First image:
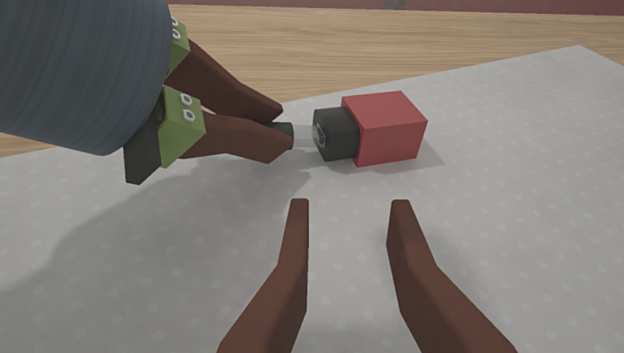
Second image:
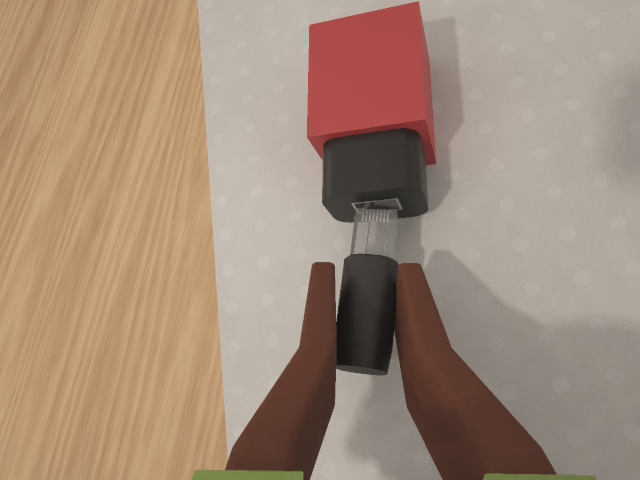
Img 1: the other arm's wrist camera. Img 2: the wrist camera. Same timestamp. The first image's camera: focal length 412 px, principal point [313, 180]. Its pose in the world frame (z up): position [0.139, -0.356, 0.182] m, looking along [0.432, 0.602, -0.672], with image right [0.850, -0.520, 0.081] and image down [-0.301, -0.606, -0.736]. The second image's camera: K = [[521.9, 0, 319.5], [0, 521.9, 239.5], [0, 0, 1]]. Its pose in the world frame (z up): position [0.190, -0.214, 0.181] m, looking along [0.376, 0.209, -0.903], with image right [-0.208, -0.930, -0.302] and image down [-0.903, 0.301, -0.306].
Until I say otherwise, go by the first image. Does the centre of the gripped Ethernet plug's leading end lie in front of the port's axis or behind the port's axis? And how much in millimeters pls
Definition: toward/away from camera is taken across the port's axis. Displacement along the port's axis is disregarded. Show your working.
The first image: leading end at [317, 136], port at [320, 135]
The second image: leading end at [377, 213], port at [377, 206]
Let g be the gap along the axis, d the offset away from the first image's camera, and s the offset downward in the first image
s ≈ 0.1 mm
In the first image it looks 2.1 mm out along the axis: 0.95 g + 0.31 d = 2.1
In the second image it looks 0.0 mm across the axis (right is positive): -0.65 d + 0.76 s = 0.0
Solving: g = 2.2 mm, d = 0.1 mm
Final answer: 0.1 mm behind

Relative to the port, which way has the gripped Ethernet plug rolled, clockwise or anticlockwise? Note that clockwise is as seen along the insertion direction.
clockwise

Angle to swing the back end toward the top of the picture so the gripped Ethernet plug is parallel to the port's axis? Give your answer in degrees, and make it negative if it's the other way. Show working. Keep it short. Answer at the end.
Leading end at [317, 136]
10 mm back along its center line: [300, 136]
If it were straight, that would be at [300, 138]
The difference has a component of 2.2 px toward the top of the picture
At about 1.78 px/mm, that's 2.2 / 1.78 = 1.2 mm
Its back end leans asin(1.2 / 10) = 7° that way, so its leading end points toward the bottom of the picture
Final answer: -7

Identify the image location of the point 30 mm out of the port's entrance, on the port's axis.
[269, 142]

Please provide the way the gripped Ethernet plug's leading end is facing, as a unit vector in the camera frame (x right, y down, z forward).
[0.97, -0.03, 0.26]

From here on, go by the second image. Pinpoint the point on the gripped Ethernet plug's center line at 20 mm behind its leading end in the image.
[370, 279]

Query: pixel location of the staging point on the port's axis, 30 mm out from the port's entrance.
[379, 309]

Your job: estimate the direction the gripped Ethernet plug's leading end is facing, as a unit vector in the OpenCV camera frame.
[0.14, -0.93, 0.35]

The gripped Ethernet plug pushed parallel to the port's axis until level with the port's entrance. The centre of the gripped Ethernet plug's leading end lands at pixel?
[376, 206]

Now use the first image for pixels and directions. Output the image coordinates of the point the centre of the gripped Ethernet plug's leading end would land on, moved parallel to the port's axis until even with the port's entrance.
[320, 135]

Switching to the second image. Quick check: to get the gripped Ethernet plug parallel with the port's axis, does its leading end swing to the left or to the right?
left

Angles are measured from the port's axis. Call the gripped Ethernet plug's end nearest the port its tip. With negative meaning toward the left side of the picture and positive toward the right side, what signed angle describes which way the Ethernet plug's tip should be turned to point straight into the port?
-7°
